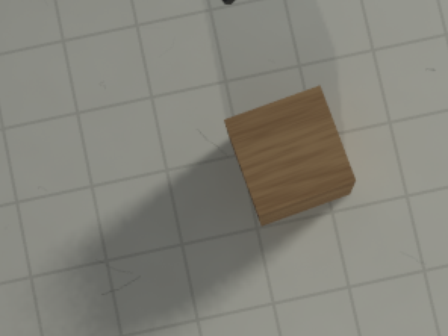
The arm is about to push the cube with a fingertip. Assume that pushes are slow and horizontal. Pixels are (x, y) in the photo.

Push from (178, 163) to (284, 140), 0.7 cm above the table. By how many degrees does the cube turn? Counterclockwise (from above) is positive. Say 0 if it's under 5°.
-23
